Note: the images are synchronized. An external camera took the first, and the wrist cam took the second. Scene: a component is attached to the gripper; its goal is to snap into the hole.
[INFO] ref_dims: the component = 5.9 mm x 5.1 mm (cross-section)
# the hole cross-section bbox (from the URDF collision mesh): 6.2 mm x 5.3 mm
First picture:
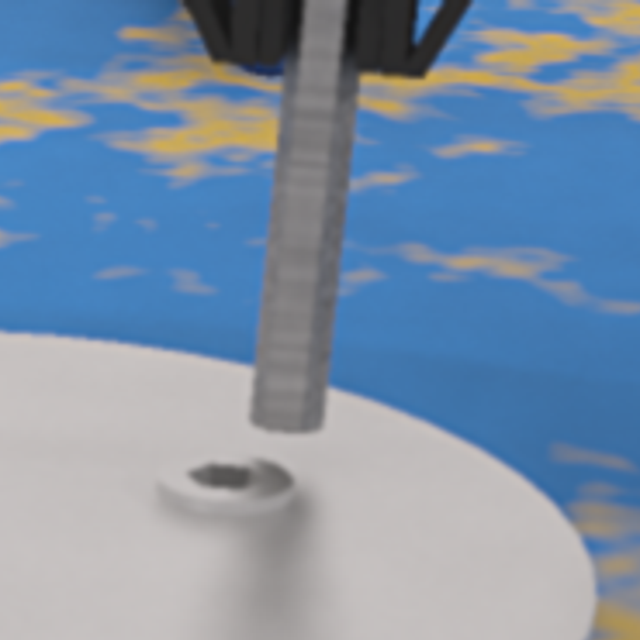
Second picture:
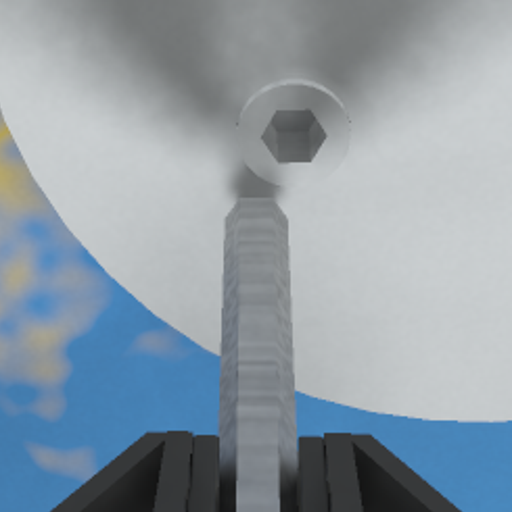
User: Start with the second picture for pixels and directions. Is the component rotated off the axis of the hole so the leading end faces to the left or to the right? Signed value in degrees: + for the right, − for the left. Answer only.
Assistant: 0
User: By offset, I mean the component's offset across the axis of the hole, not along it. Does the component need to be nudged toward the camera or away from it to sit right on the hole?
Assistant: Toward it
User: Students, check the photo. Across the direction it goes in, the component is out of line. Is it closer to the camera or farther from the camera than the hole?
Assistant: Farther
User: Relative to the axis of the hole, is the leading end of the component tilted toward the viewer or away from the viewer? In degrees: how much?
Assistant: Toward, 11°
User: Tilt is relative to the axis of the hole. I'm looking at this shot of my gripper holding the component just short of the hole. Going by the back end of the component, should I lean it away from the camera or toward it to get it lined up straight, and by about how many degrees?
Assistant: Toward the camera, 11°
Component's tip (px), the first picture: [285, 428]
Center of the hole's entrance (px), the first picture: [225, 476]
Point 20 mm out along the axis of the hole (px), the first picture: [244, 225]
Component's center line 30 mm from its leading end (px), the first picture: [325, 39]
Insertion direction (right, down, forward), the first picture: [-0.01, 0.89, 0.46]
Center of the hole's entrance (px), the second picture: [293, 136]
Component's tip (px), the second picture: [256, 216]
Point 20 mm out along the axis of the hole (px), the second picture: [300, 244]
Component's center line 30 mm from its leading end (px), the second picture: [257, 484]
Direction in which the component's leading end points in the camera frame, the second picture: [0.01, -0.55, 0.84]
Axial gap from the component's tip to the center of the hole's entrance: 1.8 mm
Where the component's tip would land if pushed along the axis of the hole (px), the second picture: [256, 207]
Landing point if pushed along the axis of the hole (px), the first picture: [283, 449]
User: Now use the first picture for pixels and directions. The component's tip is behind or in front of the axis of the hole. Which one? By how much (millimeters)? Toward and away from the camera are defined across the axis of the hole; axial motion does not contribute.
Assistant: Behind, 6.9 mm
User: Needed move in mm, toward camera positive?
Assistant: 6.9 mm
